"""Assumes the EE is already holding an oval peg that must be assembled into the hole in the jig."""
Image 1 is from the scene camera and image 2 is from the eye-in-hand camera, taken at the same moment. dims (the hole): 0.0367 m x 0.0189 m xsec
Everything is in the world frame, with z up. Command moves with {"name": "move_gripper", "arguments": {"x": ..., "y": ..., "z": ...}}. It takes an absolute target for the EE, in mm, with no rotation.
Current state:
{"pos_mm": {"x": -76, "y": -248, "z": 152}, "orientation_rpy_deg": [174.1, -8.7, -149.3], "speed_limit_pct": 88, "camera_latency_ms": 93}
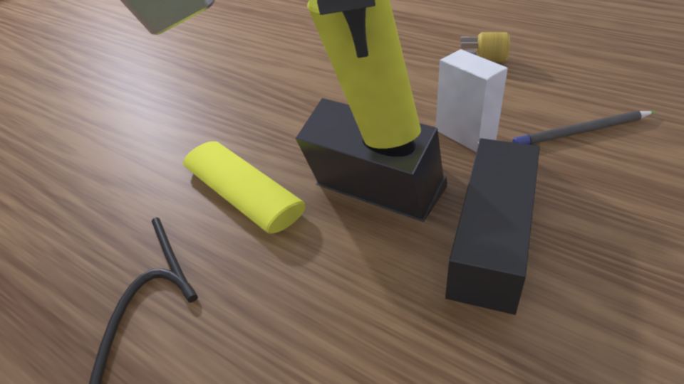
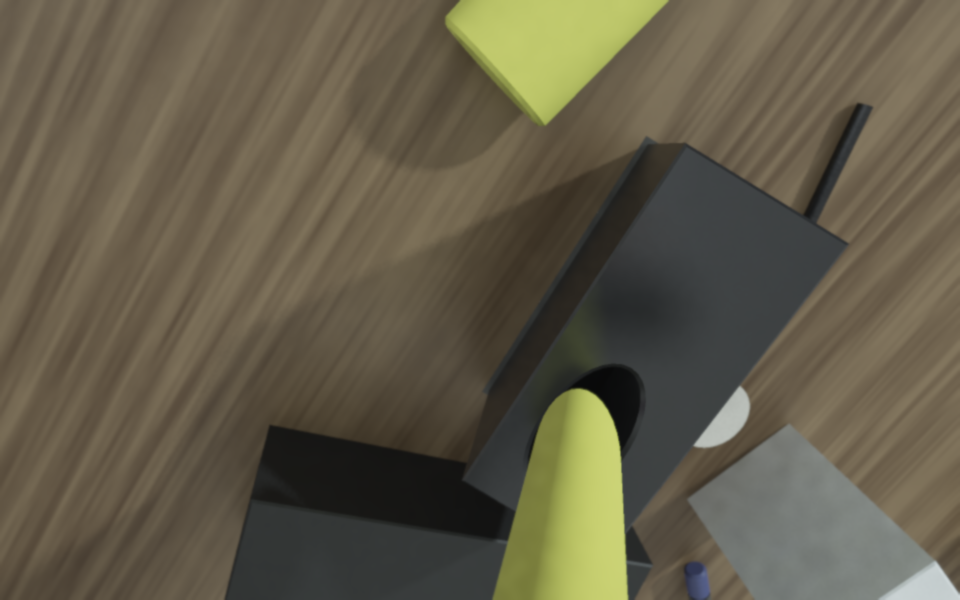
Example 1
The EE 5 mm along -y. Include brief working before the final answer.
Now at {"x": -76, "y": -248, "z": 152}
Move by {"x": 0, "y": -5, "z": 0}
x: -76 + 0 = -76
y: -248 - 5 = -253
z: 152 + 0 = 152
So: {"name": "move_gripper", "arguments": {"x": -76, "y": -253, "z": 152}}

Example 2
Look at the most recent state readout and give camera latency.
93 ms
